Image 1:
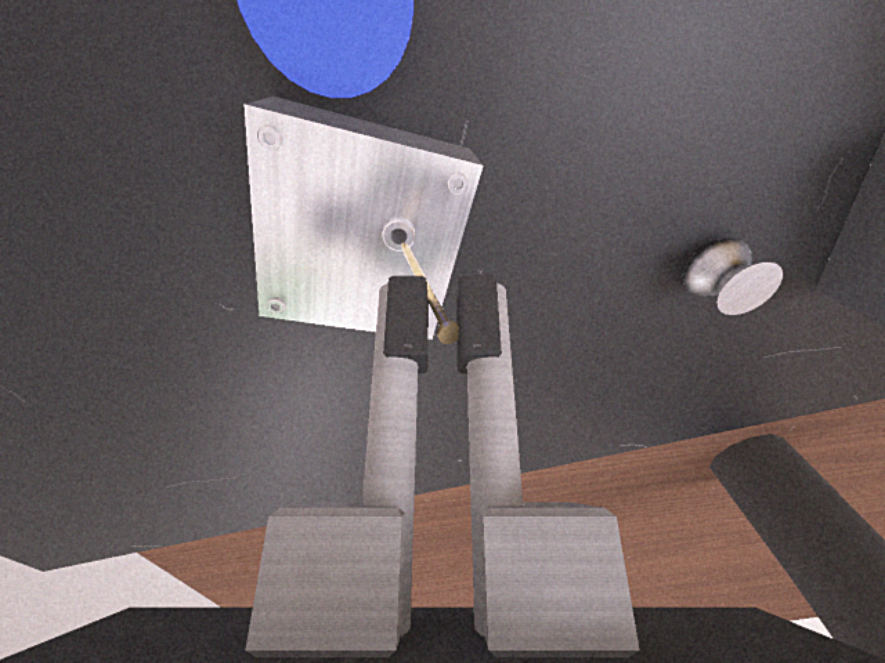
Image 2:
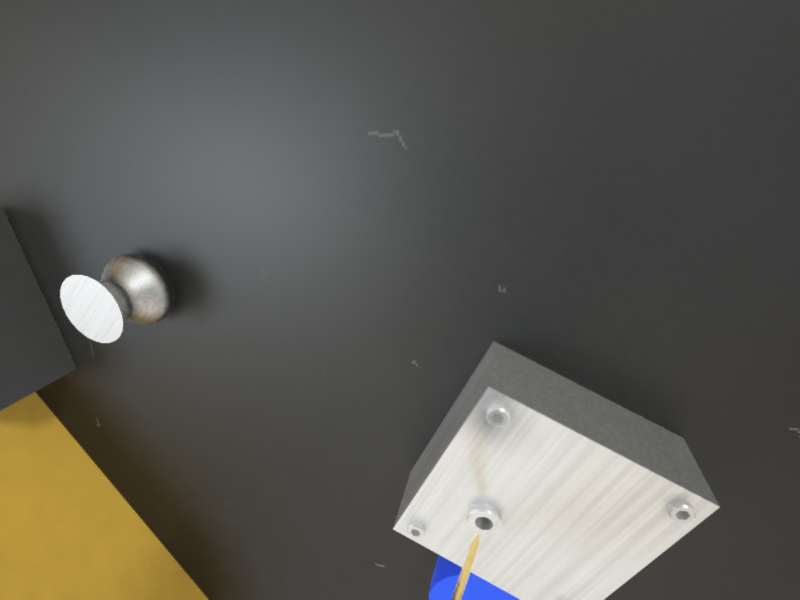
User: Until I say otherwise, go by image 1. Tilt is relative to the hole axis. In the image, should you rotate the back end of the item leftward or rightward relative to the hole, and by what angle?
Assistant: Leftward, 11°
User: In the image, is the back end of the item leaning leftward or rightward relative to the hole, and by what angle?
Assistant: Rightward, 11°
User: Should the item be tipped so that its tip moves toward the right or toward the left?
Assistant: Its tip should move toward the right.
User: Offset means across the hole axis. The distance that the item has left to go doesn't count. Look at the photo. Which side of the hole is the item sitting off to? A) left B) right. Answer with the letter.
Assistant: B
